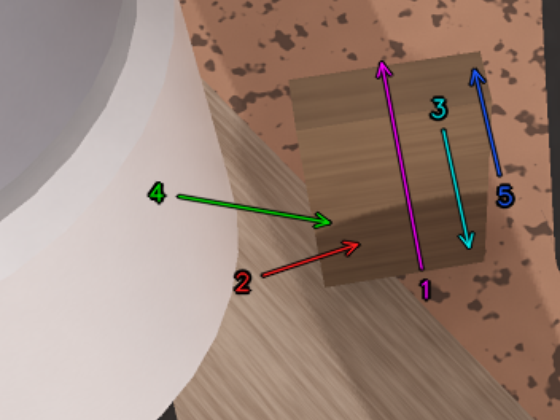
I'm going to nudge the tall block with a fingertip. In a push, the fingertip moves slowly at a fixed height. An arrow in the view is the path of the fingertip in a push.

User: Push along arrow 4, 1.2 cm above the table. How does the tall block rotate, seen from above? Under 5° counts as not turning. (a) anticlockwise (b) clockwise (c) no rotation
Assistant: c
